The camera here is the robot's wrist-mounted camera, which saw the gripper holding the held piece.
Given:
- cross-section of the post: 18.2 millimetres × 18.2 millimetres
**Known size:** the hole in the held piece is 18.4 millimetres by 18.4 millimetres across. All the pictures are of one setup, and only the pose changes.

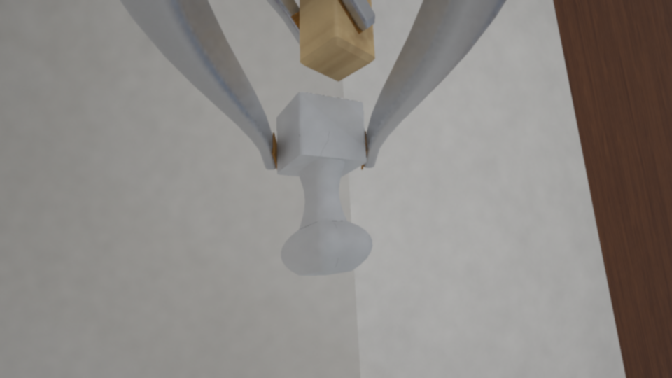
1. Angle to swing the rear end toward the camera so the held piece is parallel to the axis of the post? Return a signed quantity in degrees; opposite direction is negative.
3.9
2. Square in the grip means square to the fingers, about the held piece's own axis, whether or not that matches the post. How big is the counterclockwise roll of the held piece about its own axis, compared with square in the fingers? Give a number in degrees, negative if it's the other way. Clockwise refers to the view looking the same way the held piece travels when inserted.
-24.1
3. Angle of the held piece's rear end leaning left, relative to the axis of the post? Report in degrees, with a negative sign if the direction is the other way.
-0.7
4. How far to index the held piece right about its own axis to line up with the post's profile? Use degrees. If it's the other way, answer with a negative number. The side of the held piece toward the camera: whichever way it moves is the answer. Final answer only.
17.6

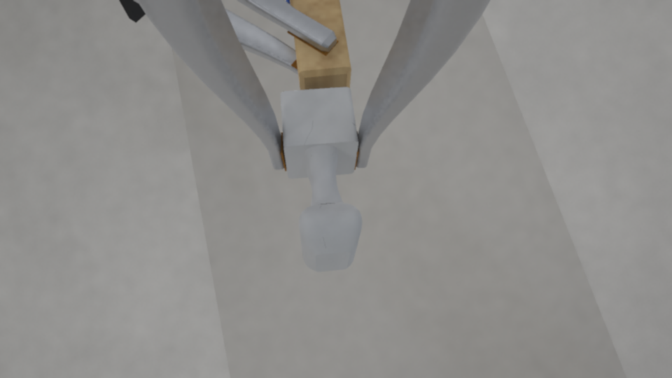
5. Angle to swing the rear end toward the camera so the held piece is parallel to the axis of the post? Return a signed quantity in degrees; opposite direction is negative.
-2.4
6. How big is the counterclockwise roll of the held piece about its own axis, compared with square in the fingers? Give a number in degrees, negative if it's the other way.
-0.6
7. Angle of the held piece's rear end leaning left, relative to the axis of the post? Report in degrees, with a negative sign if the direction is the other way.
1.1
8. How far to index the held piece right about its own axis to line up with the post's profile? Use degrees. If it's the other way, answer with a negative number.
-1.0

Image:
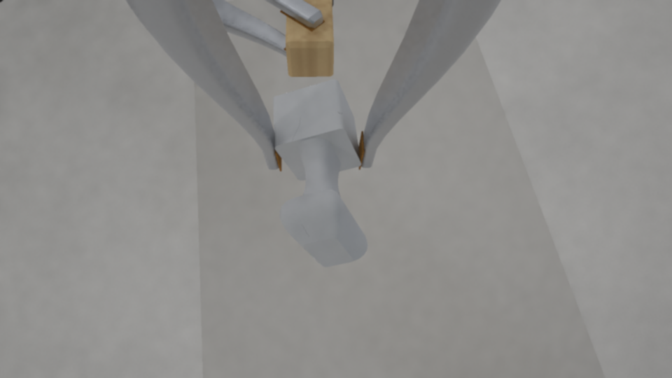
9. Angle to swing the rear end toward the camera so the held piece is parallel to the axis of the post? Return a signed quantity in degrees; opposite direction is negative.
0.7
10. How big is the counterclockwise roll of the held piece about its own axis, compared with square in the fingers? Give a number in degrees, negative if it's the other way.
18.1
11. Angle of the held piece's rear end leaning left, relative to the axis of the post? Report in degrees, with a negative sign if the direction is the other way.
-3.8
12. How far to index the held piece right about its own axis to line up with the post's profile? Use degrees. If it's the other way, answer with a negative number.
18.1
